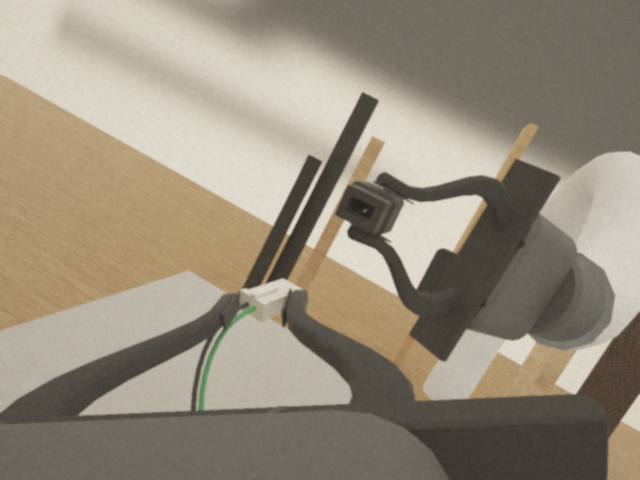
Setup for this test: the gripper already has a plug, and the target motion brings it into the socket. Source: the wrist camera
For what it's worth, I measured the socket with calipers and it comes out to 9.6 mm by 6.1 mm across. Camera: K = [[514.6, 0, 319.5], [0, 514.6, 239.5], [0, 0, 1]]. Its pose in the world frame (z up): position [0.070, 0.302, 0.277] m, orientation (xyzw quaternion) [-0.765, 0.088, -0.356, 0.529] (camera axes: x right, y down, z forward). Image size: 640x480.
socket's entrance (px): (359, 209)
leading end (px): (292, 291)
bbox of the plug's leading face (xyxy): [281, 278, 304, 305]
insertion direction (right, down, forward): [0.37, -0.09, 0.93]
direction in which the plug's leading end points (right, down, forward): [0.65, -0.17, 0.74]
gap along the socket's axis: 29.9 mm
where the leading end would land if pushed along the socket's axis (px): (326, 277)
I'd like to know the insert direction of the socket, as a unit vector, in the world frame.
[0.84, 0.54, 0.07]
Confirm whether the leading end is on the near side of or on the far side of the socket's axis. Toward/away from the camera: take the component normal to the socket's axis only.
far side
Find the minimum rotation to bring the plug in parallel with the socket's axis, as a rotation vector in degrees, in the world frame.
[-8, 11, 15]
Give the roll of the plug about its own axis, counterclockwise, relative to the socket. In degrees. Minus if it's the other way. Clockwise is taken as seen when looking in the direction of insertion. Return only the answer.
10
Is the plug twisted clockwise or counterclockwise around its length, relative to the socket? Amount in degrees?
counterclockwise, 10 degrees
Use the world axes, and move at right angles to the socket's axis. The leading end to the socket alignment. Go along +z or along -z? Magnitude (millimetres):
+z, 28.4 mm
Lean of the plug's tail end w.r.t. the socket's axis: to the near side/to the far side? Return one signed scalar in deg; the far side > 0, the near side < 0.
20
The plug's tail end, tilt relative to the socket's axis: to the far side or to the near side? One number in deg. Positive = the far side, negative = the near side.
20
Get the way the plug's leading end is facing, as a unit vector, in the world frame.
[0.91, 0.29, 0.31]
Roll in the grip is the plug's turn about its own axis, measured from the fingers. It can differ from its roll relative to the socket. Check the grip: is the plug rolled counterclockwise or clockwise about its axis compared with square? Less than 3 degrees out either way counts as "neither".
clockwise
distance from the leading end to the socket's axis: 28.5 mm
